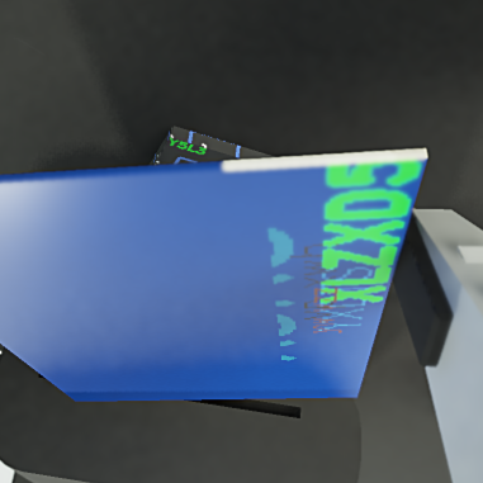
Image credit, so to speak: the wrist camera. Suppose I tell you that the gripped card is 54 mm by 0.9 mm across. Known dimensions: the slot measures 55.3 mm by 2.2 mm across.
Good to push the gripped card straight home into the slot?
No. Tilt the gripped card's rear end 10° to the right, pivoting on its tip. Twist it 7° clockwise, as seen from its rear end. Move the gripped card 8 mm to the left and 3 mm toward the top of the picture. Then guide it straight in.
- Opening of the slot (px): (169, 392)
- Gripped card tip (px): (212, 397)
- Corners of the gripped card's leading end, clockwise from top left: (83, 396), (348, 392), (349, 397), (83, 401)
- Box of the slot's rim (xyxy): [38, 366, 300, 418]
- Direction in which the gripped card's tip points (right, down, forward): [0.15, 0.51, 0.85]
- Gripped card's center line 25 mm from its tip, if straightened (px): (223, 365)
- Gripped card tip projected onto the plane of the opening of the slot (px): (208, 409)
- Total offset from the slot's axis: 9 mm
